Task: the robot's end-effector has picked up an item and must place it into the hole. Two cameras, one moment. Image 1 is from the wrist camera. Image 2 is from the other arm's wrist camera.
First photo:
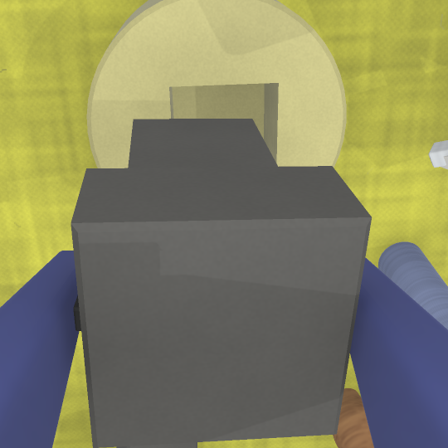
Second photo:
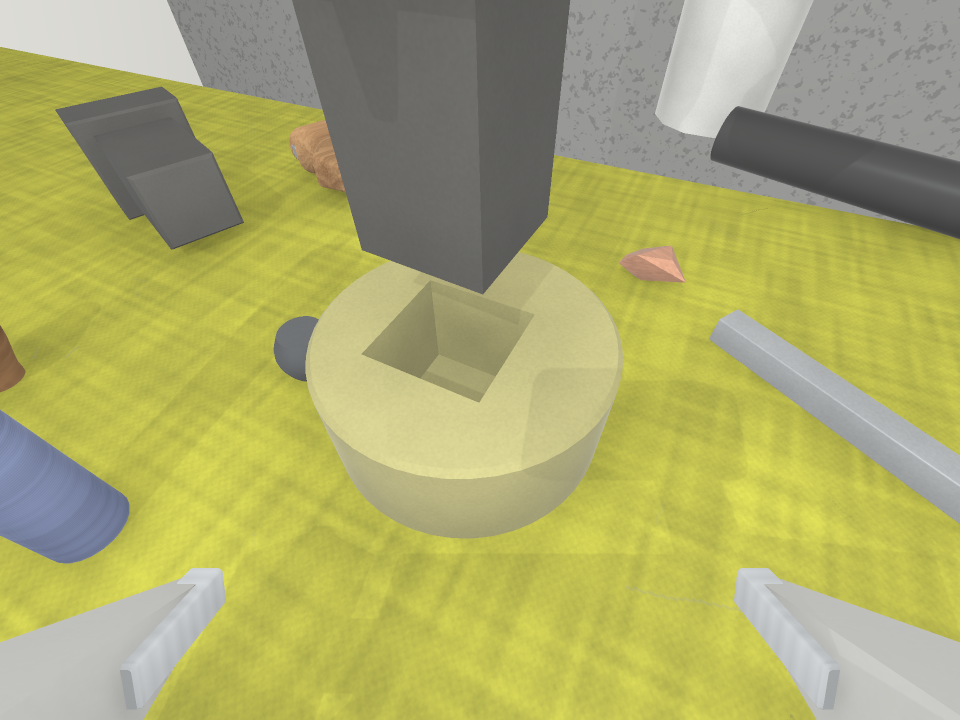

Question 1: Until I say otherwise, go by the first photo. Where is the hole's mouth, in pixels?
[225, 137]

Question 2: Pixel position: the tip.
[192, 173]

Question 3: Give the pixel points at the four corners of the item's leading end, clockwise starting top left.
[138, 122], [247, 121], [242, 219], [141, 221]

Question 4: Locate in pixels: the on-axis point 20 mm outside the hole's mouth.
[230, 160]

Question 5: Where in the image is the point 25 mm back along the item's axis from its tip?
[199, 211]

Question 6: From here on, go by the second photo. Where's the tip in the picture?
[458, 237]

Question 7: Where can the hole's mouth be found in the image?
[451, 333]

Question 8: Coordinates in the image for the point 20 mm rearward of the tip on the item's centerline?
[451, 151]

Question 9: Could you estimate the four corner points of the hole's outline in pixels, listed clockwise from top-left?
[430, 280], [534, 314], [479, 402], [361, 354]

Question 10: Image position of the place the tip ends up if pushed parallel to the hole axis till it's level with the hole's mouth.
[461, 305]

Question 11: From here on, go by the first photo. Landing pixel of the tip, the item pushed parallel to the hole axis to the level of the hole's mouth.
[191, 148]

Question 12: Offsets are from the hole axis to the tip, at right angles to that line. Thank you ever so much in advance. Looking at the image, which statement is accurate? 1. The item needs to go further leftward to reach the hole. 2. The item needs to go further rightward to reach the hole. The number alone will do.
2

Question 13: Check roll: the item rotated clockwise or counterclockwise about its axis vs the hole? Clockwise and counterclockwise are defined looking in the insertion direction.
Clockwise

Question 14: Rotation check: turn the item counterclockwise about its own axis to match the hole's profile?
Yes

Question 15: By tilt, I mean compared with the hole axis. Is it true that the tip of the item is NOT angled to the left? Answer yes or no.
no

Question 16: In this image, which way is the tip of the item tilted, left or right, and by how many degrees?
Left, 2 degrees

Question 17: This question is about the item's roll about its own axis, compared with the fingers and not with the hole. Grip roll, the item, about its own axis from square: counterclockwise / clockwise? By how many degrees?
0°

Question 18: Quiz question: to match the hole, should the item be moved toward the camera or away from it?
Toward it

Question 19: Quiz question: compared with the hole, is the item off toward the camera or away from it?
Away from it

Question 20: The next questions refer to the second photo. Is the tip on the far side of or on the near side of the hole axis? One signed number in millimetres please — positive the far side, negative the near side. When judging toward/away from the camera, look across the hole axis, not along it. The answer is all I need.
10
